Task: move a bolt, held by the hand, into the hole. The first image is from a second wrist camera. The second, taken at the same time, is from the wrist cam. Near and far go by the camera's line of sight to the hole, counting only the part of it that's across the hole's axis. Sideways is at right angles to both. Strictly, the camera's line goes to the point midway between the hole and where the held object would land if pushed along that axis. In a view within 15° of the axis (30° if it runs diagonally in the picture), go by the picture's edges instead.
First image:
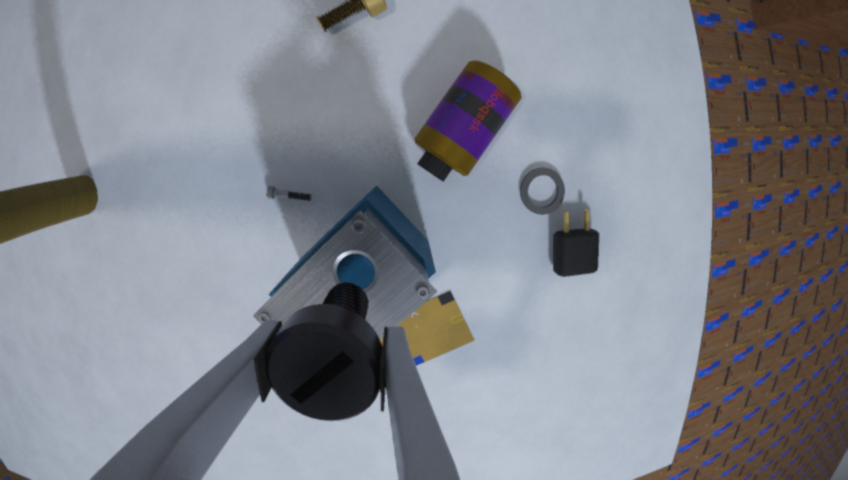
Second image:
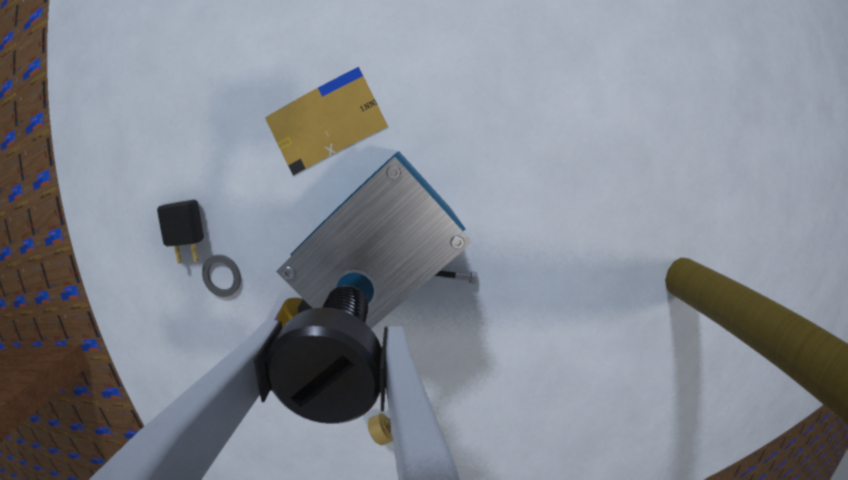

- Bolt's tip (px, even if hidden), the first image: (347, 301)
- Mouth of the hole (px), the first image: (355, 272)
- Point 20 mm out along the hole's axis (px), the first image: (350, 286)
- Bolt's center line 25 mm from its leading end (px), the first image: (339, 325)
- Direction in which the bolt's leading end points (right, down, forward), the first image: [-0.04, -0.23, 0.97]
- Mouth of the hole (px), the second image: (354, 291)
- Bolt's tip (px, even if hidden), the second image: (347, 303)
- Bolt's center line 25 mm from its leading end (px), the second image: (339, 328)
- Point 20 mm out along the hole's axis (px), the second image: (349, 306)
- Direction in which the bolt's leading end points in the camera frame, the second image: [-0.04, -0.23, 0.97]
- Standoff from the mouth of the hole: 27.8 mm
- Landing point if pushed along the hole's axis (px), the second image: (355, 283)
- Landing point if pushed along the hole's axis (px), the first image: (355, 281)
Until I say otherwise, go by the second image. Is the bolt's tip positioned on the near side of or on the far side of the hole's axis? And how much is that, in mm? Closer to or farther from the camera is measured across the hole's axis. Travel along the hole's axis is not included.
4.4 mm to the near side
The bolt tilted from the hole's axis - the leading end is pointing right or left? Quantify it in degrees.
0°
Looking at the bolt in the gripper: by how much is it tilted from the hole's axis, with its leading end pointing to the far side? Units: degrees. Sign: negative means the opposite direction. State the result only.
0
